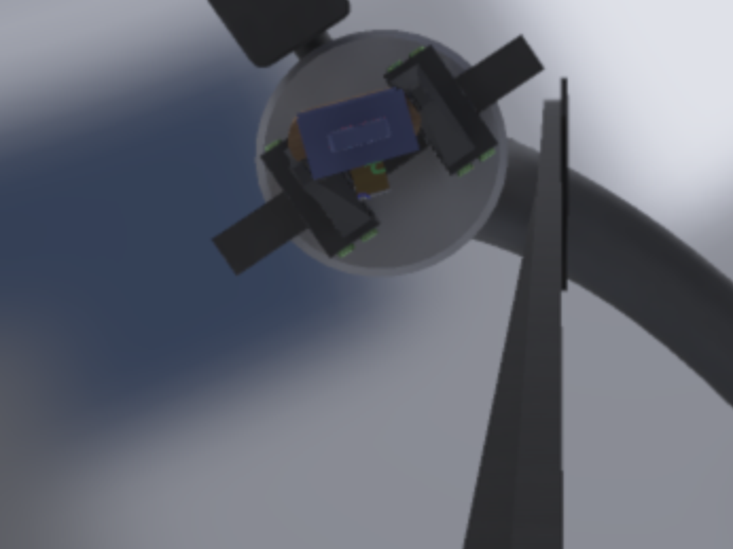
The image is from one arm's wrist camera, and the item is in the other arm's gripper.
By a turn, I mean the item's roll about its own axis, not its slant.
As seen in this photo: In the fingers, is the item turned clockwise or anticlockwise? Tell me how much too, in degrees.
Clockwise, 18°
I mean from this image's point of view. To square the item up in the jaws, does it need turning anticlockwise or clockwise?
Anticlockwise
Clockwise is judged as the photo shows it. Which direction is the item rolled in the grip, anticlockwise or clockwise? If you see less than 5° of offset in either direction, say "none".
Clockwise
